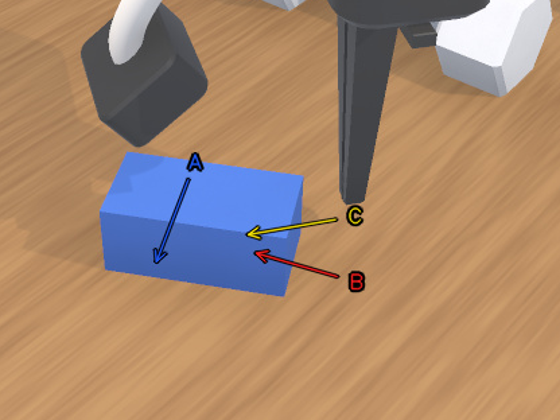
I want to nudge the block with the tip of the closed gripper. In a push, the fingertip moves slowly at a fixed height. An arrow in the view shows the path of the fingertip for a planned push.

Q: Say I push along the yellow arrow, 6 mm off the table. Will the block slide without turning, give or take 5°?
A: Yes

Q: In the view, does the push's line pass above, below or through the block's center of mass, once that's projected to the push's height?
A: Through it

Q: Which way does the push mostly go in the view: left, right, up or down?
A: left

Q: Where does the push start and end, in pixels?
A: From [335, 219] to [248, 234]
